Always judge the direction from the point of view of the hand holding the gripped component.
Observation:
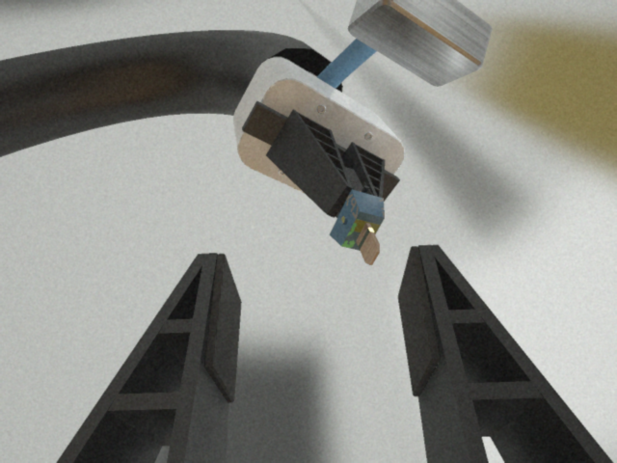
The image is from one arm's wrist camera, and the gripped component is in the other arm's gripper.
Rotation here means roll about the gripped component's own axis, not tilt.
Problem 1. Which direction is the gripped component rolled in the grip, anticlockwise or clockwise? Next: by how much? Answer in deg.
10° clockwise
